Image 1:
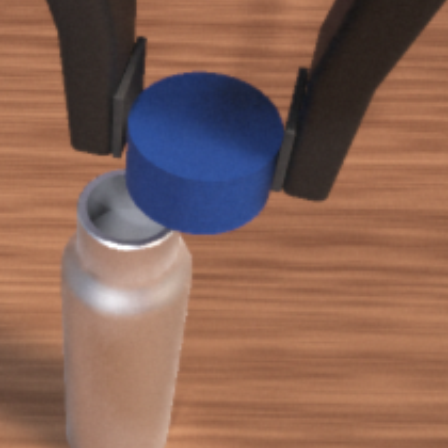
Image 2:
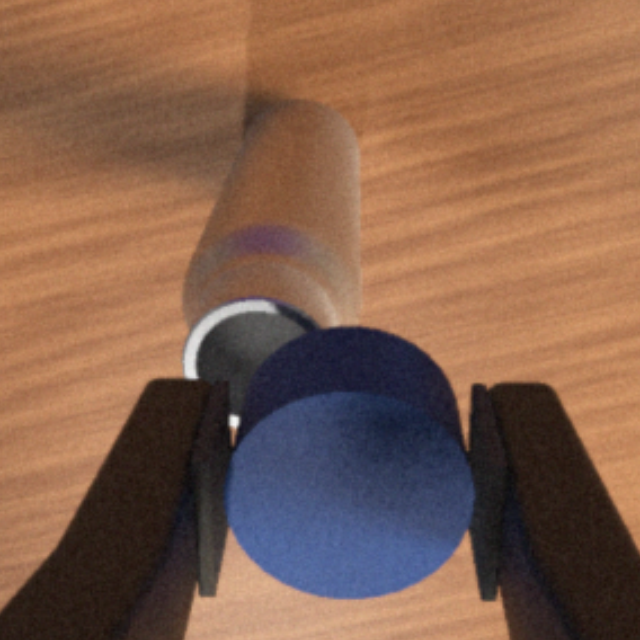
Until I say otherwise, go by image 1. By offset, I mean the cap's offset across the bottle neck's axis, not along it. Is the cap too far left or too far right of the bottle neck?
right

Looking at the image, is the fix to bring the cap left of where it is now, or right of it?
The fix is to bring it left.

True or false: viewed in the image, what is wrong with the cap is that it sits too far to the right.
True

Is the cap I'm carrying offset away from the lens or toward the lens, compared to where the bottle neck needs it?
It's offset toward the lens.
